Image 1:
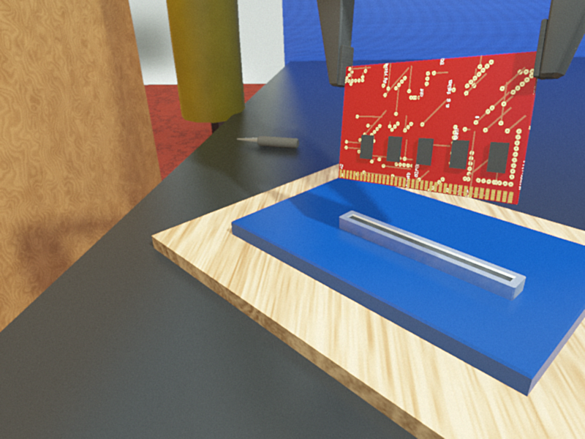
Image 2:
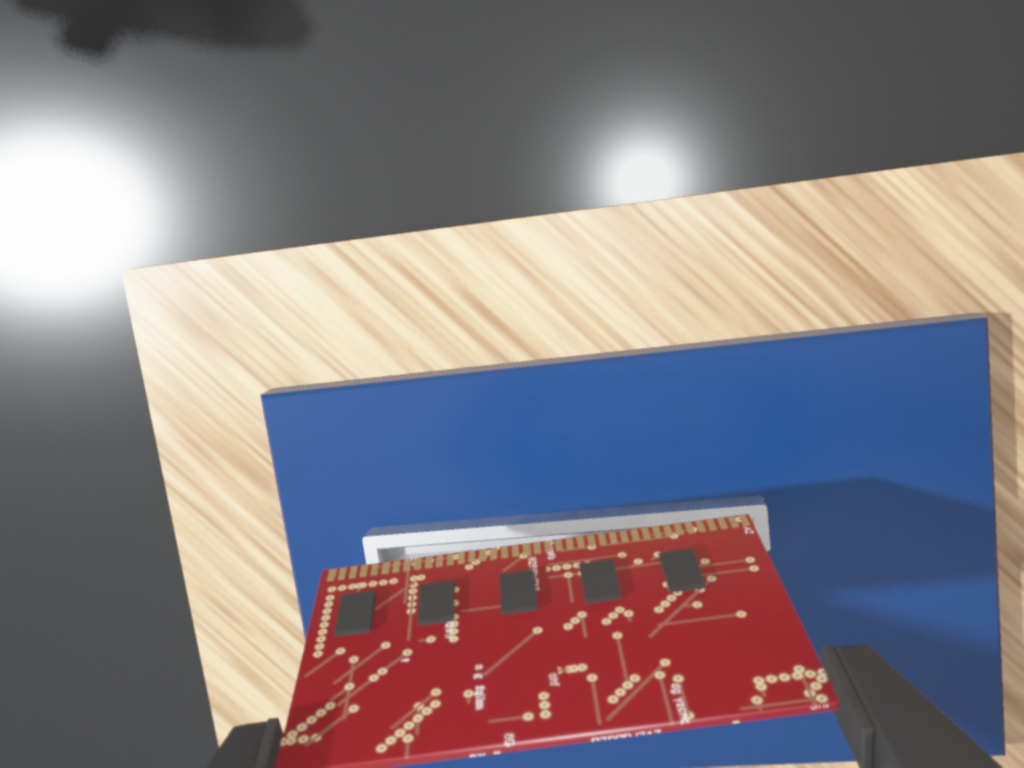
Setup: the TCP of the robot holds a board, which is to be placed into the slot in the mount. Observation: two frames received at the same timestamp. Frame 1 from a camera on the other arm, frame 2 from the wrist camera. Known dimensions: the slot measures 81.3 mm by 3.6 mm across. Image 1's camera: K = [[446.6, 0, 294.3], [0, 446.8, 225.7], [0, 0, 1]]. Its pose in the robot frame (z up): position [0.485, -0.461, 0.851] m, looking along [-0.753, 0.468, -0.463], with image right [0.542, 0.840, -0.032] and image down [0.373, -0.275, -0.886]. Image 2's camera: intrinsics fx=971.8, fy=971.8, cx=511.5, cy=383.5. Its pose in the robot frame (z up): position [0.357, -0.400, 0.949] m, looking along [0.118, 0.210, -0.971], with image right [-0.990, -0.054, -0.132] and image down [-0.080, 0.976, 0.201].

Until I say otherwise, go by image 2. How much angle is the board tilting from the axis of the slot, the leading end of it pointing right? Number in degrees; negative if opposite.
-12.2

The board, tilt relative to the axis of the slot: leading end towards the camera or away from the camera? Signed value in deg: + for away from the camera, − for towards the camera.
-10.5

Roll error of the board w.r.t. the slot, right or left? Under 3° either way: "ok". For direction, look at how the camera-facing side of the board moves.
ok

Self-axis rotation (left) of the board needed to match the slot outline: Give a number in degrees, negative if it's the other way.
0.6

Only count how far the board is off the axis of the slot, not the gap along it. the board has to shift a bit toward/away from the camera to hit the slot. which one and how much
away, 10.2 mm

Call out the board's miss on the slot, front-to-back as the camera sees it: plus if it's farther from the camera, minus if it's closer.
-10.2 mm

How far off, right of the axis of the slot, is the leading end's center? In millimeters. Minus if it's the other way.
-4.9

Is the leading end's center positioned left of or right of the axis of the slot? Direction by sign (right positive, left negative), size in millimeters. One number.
-4.9
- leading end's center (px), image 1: (414, 189)
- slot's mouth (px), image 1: (420, 243)
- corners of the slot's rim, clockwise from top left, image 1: (348, 216), (352, 214), (514, 277), (510, 280)
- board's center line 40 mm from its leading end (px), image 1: (425, 84)
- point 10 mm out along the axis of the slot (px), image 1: (422, 223)
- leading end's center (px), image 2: (535, 545)
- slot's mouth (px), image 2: (560, 543)
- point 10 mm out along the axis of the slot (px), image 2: (556, 561)
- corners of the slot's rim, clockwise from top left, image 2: (379, 550), (751, 521), (752, 537), (381, 565)
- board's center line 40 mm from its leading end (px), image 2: (550, 698)
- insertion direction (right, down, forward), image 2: [0.13, -0.20, 0.97]
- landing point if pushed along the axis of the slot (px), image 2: (550, 494)
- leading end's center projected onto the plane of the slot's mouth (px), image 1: (407, 253)

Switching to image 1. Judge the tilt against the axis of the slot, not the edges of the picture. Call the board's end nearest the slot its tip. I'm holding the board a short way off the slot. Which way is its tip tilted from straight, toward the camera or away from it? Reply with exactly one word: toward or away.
toward

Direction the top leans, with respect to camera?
Away from the camera.
